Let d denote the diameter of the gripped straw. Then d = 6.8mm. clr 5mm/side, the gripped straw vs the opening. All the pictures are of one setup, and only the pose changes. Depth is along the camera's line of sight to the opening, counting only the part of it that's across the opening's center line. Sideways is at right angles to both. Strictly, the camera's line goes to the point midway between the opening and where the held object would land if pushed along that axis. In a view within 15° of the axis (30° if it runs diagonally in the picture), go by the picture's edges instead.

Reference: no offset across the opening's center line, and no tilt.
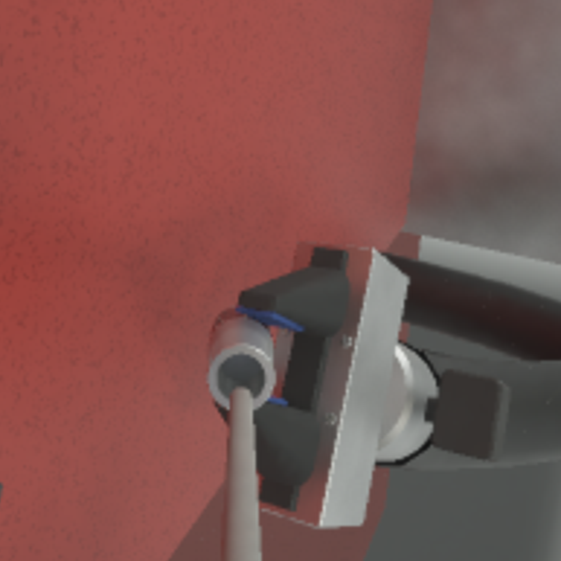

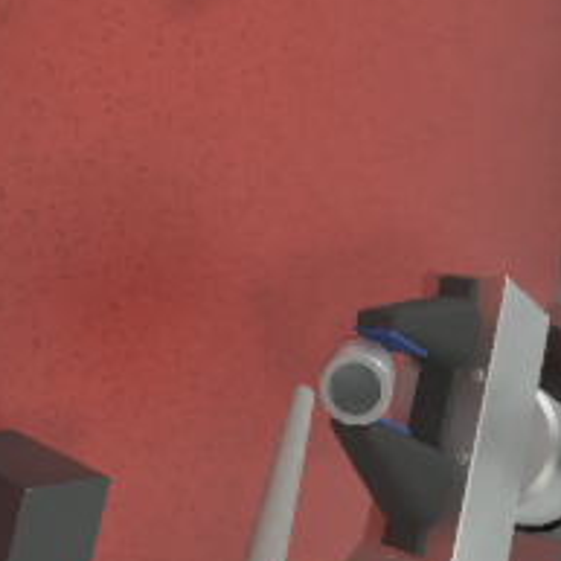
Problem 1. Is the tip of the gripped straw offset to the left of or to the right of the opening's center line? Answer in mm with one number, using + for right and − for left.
-15

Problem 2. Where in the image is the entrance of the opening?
(354, 388)

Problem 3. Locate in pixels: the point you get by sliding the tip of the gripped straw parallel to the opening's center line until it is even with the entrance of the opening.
(309, 388)

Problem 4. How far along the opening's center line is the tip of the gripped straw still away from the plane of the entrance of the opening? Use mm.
Unclear when looking along the axis: probably 2 to 27 mm. A look from the side would settle it.

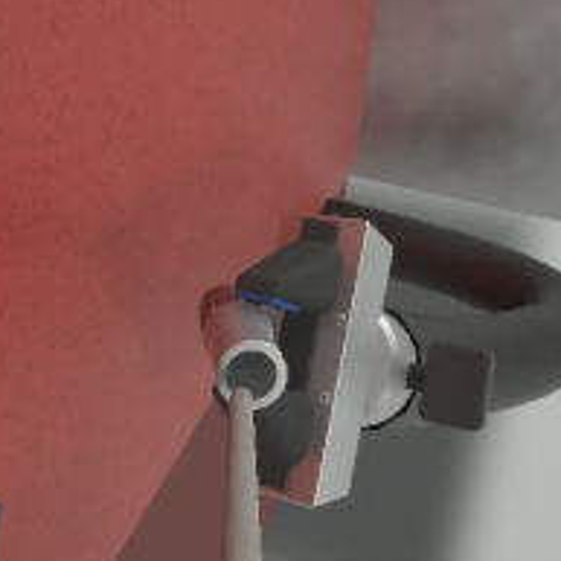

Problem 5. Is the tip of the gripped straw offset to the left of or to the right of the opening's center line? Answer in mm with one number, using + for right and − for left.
-5

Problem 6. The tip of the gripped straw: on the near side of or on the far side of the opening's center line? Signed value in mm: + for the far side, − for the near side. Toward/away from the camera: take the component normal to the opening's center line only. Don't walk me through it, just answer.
+2

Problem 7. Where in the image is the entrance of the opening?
(251, 375)

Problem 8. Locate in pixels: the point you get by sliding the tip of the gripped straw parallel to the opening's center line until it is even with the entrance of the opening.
(237, 386)

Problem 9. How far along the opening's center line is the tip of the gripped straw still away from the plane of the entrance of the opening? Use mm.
Unclear from this far: probably 0 to 20 mm. A closer look would settle it.

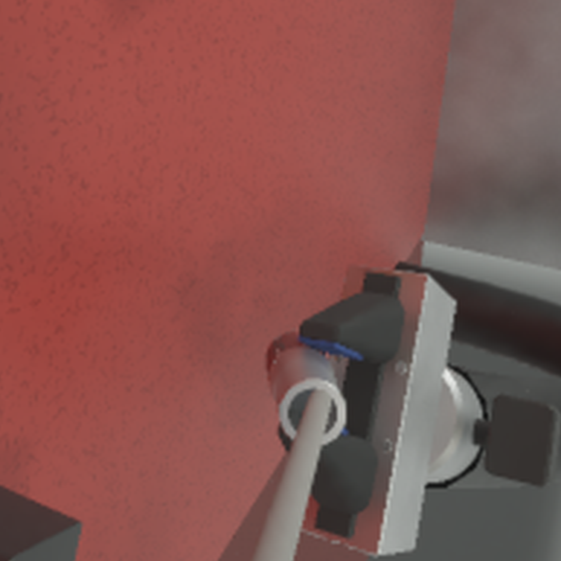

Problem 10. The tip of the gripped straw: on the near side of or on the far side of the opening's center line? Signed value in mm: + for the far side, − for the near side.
-11

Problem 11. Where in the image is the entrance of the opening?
(312, 413)

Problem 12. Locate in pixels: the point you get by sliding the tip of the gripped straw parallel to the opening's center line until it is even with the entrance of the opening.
(311, 378)

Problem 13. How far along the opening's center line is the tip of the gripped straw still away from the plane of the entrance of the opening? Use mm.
Unclear from this far: probably 10 to 37 mm. A closer look would settle it.

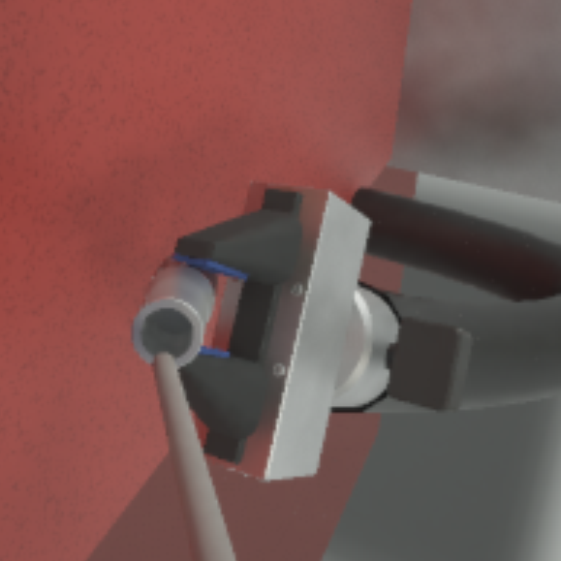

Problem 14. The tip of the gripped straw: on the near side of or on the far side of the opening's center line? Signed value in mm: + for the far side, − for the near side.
+6

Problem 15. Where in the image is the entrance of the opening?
(167, 334)

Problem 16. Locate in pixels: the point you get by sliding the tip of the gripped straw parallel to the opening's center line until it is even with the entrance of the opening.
(166, 353)

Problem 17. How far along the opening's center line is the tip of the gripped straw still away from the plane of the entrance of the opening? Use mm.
Unclear from this far: probably 0 to 19 mm. A closer look would settle it.

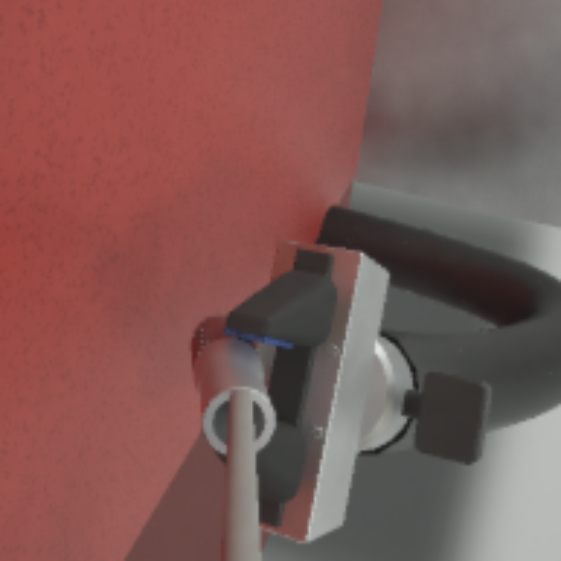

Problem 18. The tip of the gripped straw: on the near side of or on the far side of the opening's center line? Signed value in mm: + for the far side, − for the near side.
-10

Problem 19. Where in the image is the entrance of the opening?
(239, 422)

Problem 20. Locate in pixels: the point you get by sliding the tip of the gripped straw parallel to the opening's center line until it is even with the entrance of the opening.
(238, 390)

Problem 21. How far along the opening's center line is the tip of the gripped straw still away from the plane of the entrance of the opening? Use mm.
7 mm

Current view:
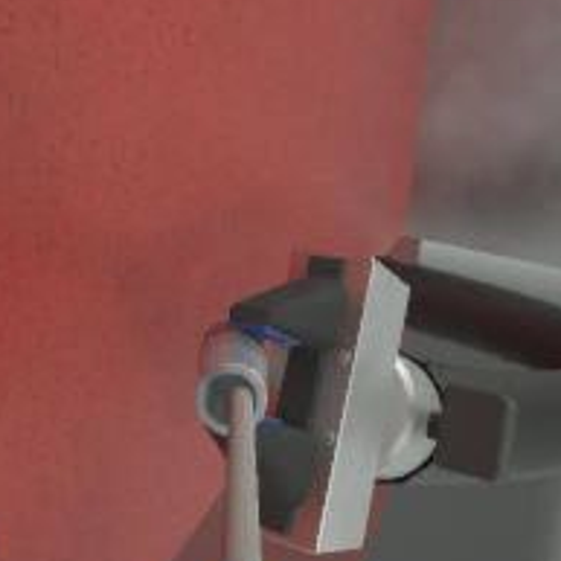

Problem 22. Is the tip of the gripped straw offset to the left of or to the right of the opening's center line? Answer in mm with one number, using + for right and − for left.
+3

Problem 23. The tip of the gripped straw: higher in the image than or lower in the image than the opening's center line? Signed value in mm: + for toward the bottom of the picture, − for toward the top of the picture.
-3

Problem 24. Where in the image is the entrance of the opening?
(230, 399)

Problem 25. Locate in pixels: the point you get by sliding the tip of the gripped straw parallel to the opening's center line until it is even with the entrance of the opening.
(240, 391)

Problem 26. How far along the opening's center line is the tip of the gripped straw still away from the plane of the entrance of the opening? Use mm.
Unclear when looking along the axis: probably 0 to 18 mm. A look from the side would settle it.
